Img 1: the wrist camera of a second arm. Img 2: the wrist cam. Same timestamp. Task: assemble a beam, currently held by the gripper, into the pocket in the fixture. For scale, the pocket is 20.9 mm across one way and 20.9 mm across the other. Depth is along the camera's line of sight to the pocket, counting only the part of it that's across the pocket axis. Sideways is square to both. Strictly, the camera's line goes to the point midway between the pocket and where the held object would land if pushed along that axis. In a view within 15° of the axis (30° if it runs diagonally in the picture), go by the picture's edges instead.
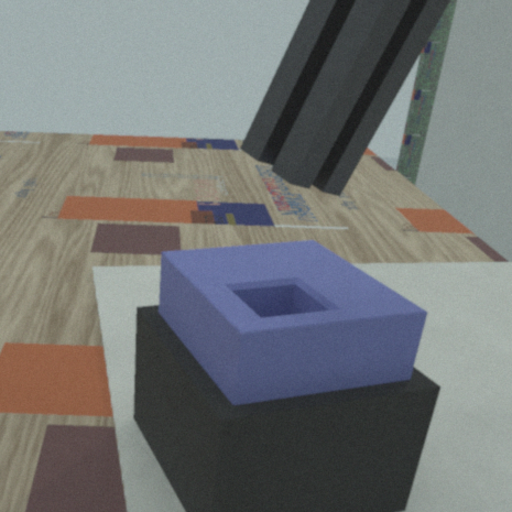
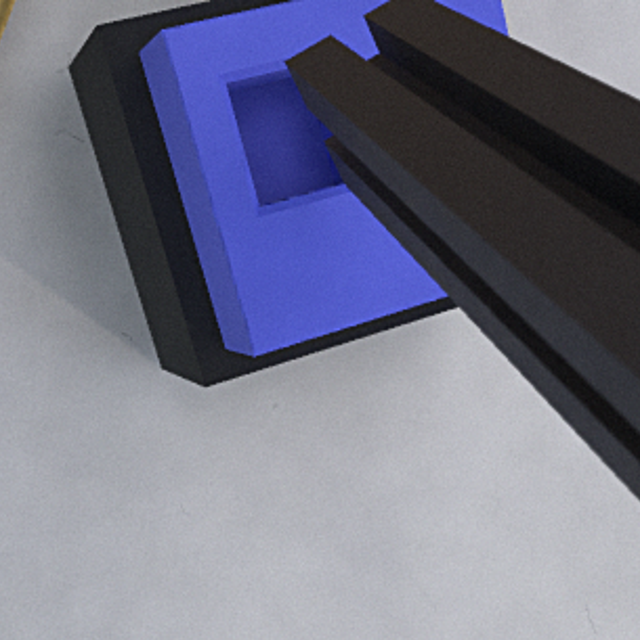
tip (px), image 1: [289, 172]
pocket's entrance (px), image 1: [280, 296]
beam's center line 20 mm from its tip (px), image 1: [330, 94]
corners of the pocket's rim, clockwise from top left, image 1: [231, 285], [296, 279], [333, 307], [263, 315]
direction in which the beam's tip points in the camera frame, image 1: [-0.38, 0.78, 0.50]
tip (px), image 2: [375, 90]
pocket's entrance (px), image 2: [302, 130]
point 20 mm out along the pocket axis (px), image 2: [341, 116]
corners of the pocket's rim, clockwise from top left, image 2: [227, 82], [342, 54], [371, 176], [262, 207]
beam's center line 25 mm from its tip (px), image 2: [434, 135]
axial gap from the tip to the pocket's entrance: 33 mm
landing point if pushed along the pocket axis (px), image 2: [304, 118]
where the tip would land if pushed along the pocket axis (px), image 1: [273, 295]

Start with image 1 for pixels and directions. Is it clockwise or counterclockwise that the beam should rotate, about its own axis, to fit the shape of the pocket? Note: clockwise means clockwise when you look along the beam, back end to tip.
clockwise

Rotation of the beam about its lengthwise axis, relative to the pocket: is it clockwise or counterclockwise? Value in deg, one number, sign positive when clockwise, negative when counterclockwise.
-17

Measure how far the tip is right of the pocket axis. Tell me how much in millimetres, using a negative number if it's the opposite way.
-2

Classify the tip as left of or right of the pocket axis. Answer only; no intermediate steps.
left

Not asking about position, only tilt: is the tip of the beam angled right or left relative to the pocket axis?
left

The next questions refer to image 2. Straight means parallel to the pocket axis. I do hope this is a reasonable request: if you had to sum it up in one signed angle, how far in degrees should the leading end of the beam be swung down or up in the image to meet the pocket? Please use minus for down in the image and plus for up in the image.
-18°

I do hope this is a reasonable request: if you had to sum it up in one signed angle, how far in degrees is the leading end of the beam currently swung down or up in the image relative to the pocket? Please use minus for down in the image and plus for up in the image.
+18°

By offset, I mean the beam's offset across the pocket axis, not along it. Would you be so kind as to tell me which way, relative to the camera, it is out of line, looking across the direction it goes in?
Away from the camera

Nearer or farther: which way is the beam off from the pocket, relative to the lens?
Farther
